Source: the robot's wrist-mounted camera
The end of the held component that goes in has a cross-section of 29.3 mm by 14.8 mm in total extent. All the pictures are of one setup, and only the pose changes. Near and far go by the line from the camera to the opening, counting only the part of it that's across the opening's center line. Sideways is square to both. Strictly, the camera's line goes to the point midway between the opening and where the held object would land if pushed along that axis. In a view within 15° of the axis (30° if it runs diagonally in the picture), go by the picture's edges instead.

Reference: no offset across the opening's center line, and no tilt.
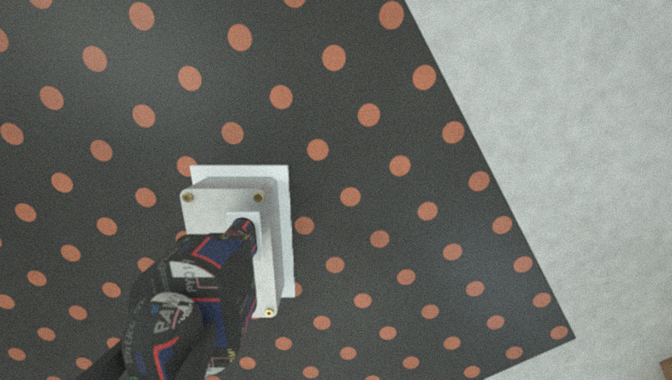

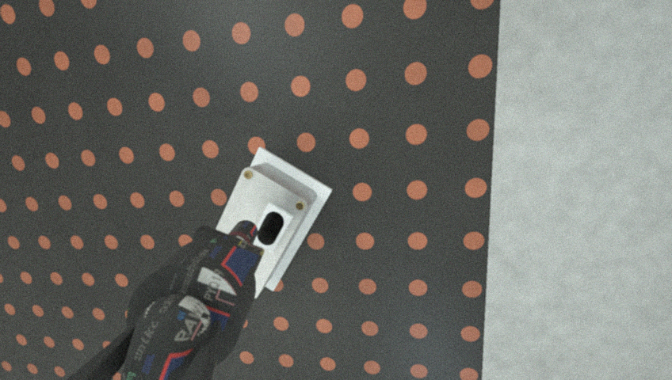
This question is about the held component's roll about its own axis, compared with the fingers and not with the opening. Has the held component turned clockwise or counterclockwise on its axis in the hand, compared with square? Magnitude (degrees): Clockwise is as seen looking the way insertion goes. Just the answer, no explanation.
25 deg clockwise
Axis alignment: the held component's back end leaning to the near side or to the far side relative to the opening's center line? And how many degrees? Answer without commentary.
4 deg to the near side
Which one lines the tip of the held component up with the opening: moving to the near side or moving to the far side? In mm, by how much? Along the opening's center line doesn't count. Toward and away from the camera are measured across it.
2.6 mm to the near side
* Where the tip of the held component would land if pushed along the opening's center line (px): (261, 223)
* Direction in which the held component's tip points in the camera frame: [0.00, -0.30, 0.95]
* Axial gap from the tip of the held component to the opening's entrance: 28.1 mm

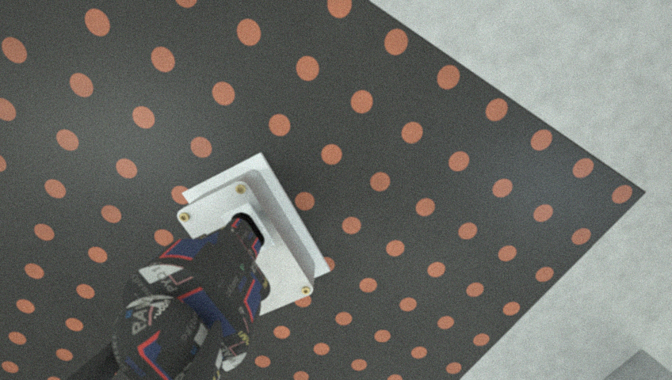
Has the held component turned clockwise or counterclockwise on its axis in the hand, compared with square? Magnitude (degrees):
26 deg counterclockwise
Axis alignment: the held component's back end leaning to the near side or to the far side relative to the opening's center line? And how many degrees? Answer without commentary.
0 deg
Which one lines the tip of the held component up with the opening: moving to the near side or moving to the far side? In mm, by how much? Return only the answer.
0.0 mm
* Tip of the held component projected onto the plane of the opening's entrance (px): (248, 231)
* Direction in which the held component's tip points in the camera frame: [-0.01, -0.32, 0.95]
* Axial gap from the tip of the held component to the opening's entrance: 7.6 mm
